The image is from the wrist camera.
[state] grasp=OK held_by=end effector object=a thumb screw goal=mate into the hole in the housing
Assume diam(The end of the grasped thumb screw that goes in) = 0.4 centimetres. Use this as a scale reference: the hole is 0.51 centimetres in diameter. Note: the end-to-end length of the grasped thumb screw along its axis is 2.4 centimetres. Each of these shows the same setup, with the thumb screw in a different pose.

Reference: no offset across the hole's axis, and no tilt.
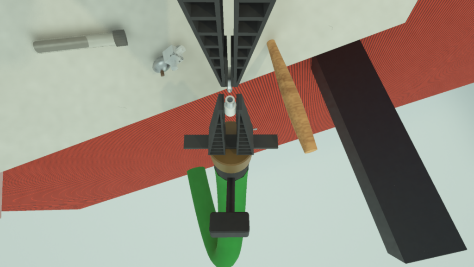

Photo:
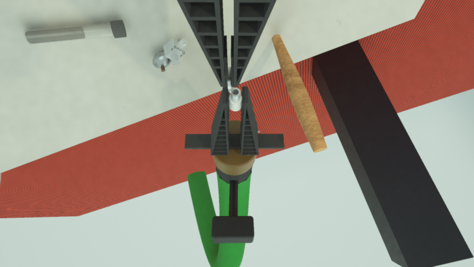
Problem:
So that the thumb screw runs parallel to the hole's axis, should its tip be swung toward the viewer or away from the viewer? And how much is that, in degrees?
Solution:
0°
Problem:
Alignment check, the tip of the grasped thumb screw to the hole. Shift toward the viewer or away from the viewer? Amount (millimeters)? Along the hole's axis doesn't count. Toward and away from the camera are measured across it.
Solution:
toward, 0.9 mm
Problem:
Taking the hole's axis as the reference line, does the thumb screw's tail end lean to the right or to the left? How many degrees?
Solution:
left, 2°
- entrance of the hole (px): [235, 92]
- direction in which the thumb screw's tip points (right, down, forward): [0.02, 0.35, 0.94]
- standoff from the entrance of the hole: 0.2 mm

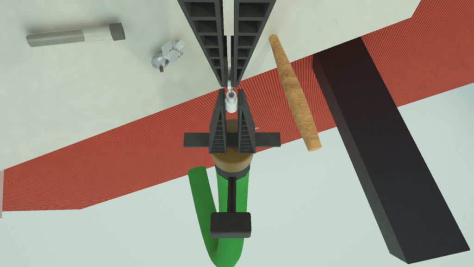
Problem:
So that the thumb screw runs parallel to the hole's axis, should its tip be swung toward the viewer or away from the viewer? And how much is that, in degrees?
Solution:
0°
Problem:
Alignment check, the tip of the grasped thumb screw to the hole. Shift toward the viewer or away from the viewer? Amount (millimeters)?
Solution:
toward, 0.5 mm
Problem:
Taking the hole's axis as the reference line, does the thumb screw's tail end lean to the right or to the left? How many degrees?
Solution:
0°
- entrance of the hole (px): [231, 94]
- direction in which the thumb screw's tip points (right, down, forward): [0.00, 0.33, 0.94]
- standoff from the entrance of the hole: 6.4 mm

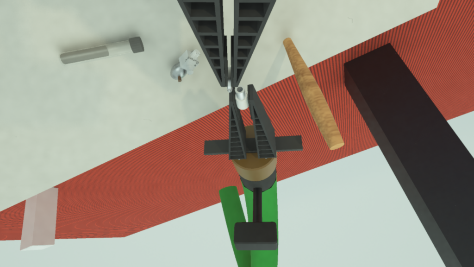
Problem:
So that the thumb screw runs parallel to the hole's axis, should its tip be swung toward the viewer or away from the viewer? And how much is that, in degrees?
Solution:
toward, 7°
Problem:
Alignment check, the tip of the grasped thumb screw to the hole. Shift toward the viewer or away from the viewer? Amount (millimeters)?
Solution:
away, 3.2 mm
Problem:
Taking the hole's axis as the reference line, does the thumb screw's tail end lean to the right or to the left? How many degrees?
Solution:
right, 7°
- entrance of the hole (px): [239, 89]
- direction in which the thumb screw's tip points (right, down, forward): [-0.02, 0.33, 0.94]
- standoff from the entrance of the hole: 6.3 mm

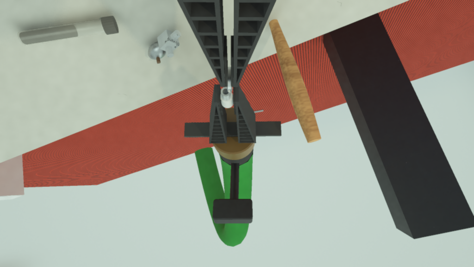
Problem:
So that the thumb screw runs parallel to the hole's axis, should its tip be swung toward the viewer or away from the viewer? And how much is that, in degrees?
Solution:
away, 5°
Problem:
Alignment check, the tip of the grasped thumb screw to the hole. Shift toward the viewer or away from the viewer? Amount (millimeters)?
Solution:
away, 0.5 mm
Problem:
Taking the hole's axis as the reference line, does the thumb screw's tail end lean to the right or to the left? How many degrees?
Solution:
right, 3°
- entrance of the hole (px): [225, 91]
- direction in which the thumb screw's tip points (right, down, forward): [-0.02, 0.33, 0.94]
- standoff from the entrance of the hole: 2.3 mm

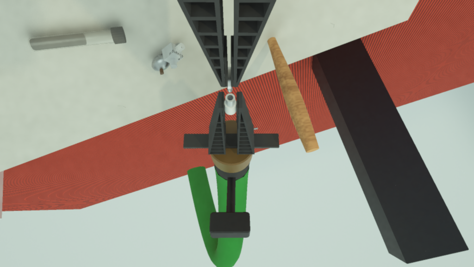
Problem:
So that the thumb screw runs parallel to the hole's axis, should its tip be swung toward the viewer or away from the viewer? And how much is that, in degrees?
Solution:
0°
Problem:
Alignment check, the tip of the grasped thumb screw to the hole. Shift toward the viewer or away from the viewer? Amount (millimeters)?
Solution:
toward, 0.4 mm
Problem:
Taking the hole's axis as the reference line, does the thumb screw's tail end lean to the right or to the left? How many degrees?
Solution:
0°
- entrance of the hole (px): [230, 97]
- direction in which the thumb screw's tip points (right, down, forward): [-0.01, 0.33, 0.94]
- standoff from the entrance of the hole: 11.6 mm

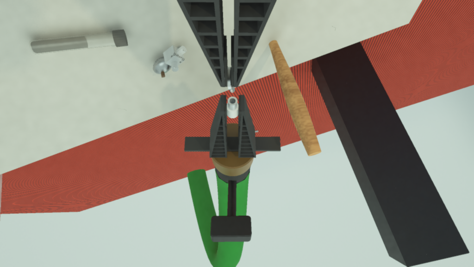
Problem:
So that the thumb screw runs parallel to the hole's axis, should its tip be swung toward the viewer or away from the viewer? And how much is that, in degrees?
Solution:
0°
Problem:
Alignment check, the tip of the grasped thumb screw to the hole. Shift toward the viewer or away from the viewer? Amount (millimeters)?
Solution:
toward, 3.4 mm
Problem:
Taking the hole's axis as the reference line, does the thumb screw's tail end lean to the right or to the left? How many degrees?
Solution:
left, 6°
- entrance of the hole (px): [232, 100]
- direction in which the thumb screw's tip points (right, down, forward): [0.09, 0.33, 0.94]
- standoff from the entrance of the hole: 11.4 mm

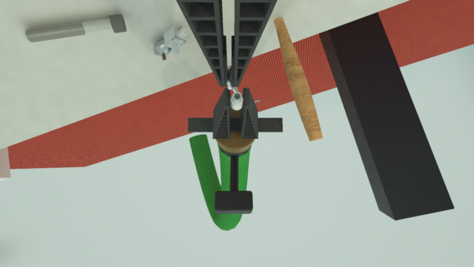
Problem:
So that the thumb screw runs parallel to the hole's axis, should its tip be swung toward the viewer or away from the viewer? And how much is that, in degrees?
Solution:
away, 10°
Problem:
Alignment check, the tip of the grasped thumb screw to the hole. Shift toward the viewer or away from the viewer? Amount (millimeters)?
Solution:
toward, 1.5 mm
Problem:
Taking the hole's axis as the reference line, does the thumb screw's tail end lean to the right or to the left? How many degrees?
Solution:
left, 14°
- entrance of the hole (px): [237, 96]
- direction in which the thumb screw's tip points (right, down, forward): [0.21, 0.34, 0.92]
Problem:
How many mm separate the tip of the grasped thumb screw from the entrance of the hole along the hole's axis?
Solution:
Unclear at this size: about 0 to 13 mm. A closer look would settle it.
